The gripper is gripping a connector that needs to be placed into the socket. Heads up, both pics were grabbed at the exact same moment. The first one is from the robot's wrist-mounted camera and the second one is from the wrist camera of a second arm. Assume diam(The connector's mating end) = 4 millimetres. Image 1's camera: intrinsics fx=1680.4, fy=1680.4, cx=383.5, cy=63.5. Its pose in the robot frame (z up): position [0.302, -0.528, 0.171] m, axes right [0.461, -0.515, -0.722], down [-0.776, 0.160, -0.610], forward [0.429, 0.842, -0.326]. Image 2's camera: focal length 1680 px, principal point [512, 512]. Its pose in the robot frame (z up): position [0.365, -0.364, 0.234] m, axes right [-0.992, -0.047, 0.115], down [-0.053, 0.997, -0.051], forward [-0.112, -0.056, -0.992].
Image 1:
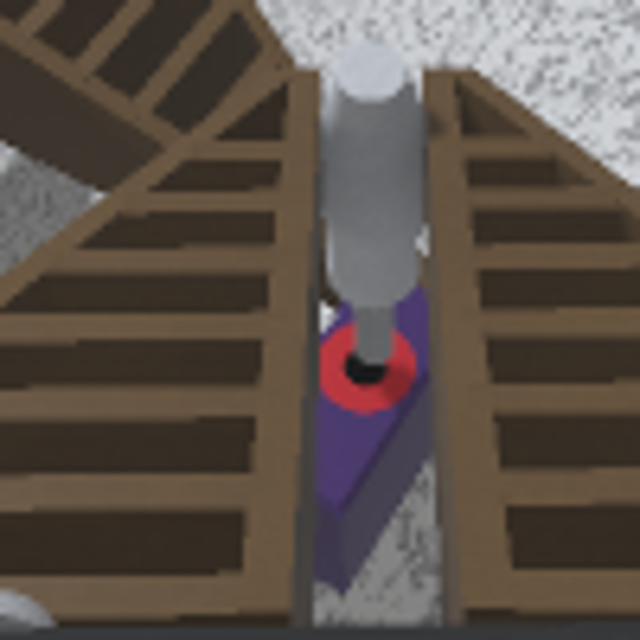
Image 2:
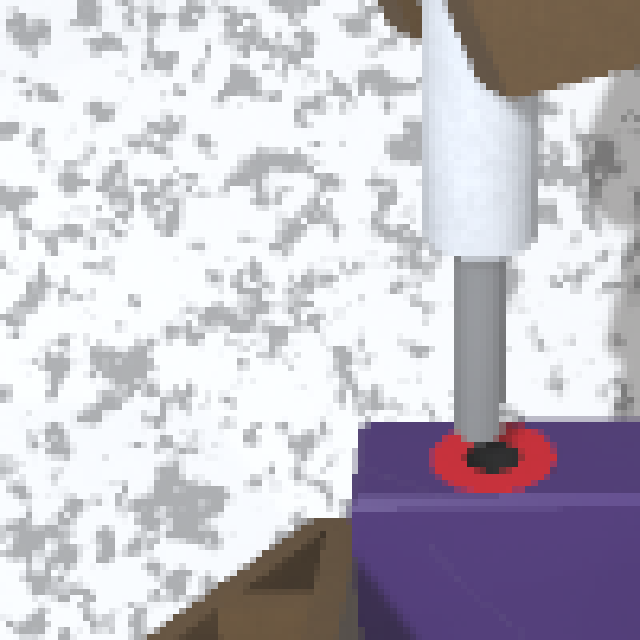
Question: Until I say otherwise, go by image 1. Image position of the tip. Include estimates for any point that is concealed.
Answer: [374, 350]
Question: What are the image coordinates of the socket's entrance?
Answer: [366, 366]
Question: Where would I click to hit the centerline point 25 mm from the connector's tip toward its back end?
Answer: [373, 230]
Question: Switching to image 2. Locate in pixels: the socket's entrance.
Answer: [493, 457]
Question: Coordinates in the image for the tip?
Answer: [478, 435]
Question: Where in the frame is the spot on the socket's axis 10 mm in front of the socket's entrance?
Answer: [490, 351]
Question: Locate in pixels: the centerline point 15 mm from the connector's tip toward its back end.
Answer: [480, 269]
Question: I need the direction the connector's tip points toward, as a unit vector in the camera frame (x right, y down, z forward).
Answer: [-0.02, 0.82, 0.58]
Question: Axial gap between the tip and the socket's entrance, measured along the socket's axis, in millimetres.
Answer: 2.0 mm
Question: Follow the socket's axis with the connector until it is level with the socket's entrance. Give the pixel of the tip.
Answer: [479, 455]
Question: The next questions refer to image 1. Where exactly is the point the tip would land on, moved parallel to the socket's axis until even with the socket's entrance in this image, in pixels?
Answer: [374, 359]
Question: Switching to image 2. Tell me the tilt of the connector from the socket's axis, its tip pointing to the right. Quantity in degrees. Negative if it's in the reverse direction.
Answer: -2
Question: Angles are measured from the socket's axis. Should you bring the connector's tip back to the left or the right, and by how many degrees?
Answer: The right, 2°
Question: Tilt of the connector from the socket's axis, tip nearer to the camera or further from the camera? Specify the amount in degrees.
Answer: nearer, 1°
